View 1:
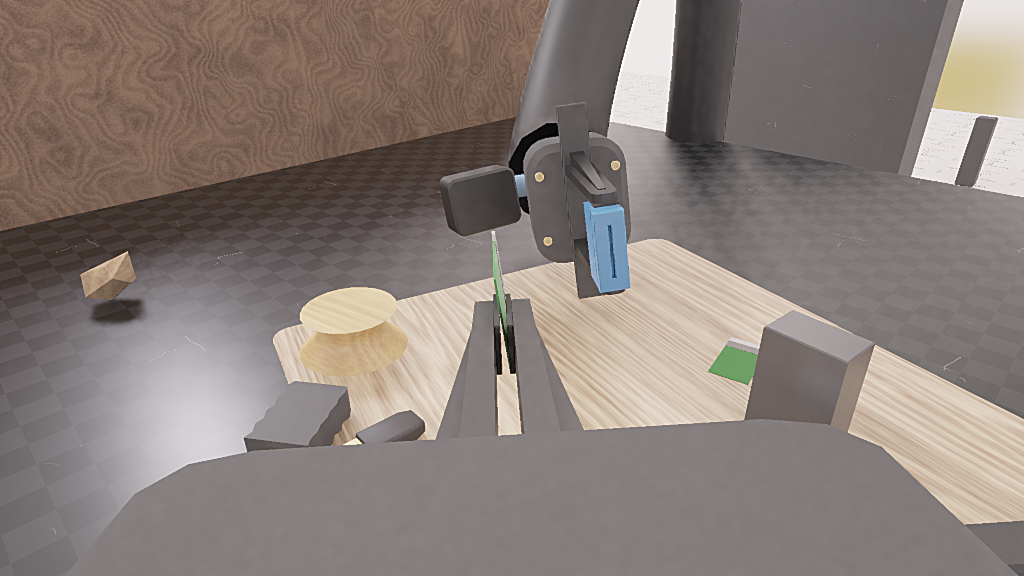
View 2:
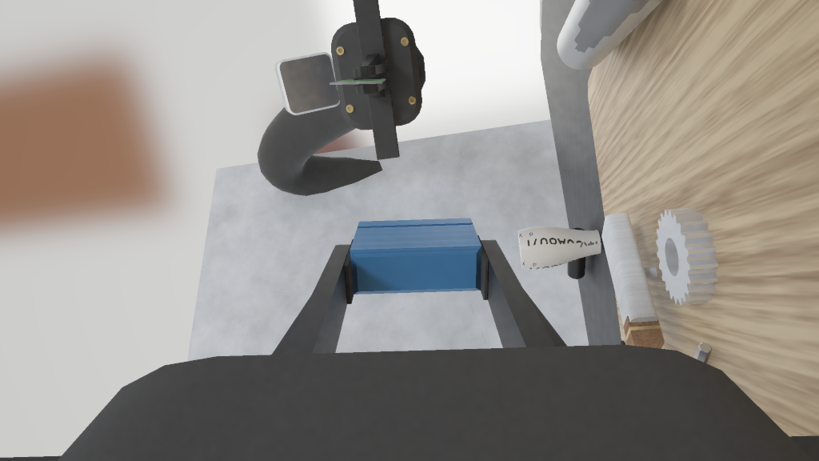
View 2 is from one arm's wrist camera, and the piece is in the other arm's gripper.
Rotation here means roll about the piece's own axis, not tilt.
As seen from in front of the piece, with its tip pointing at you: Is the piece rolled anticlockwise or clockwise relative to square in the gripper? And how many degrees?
clockwise, 6.1 degrees
